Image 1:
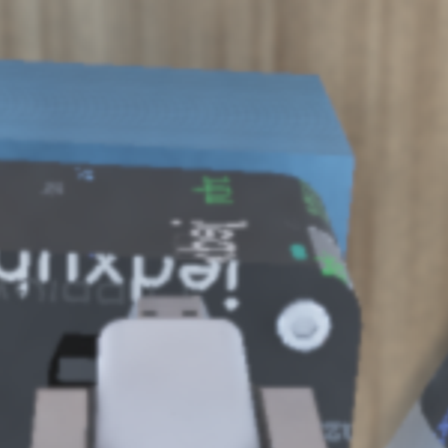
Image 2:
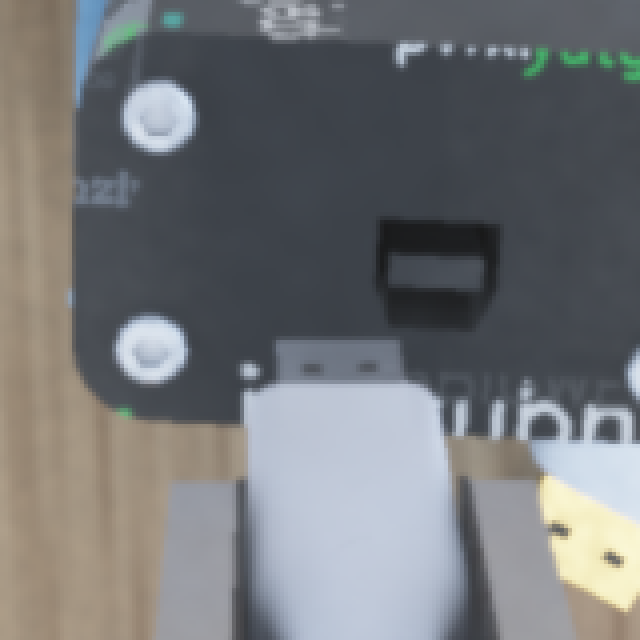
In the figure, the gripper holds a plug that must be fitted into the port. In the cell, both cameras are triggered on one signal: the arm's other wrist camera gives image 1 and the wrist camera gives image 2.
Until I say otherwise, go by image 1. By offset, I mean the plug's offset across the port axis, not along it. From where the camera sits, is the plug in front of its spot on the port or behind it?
in front

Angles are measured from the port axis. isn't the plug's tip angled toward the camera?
no

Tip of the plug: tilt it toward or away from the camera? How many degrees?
Toward, 2°

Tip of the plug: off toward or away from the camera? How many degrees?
Away, 2°

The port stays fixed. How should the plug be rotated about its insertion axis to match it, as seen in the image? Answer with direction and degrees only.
clockwise 3 degrees

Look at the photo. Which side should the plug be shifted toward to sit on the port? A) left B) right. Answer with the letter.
A

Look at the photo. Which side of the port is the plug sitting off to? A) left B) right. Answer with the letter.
B

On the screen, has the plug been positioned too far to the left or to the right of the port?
It has been positioned too far to the right.
